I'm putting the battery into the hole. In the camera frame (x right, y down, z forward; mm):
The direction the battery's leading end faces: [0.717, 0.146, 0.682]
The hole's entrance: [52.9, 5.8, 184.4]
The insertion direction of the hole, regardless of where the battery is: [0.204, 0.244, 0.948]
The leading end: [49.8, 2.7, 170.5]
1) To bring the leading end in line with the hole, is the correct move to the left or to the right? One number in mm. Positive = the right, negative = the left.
0.1
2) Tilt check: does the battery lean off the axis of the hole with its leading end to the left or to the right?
right
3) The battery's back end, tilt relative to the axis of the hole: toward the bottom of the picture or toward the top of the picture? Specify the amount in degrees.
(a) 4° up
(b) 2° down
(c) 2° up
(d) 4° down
b
